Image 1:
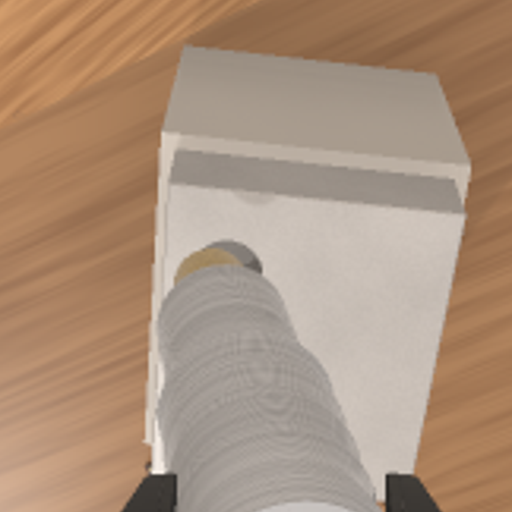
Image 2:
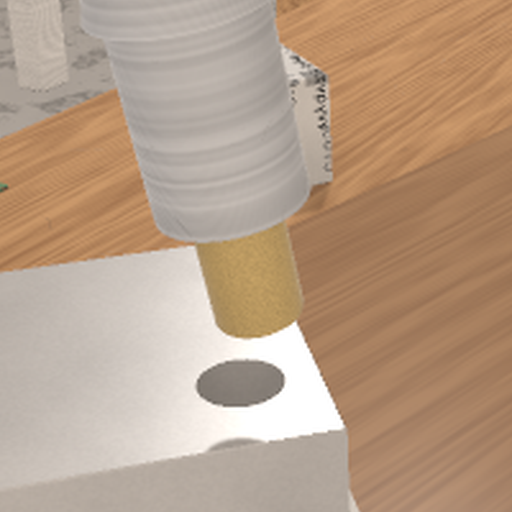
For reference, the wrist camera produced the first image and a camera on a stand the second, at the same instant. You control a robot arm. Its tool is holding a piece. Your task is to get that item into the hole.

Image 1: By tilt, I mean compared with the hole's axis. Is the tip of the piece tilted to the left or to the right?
The tip is tilted to the left.
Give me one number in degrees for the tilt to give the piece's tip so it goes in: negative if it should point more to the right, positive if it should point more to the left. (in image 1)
-9°
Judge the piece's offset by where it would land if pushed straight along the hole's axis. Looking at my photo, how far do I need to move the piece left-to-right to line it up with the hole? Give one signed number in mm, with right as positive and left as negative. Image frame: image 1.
+3.2 mm
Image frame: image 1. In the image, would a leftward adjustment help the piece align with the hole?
No
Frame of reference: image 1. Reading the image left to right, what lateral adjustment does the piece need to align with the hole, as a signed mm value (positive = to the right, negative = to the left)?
+3.2 mm
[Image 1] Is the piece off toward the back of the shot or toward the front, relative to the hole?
Toward the front
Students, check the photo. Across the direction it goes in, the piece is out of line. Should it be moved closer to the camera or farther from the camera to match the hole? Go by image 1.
Farther
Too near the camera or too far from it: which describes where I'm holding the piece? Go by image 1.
Too near the camera.
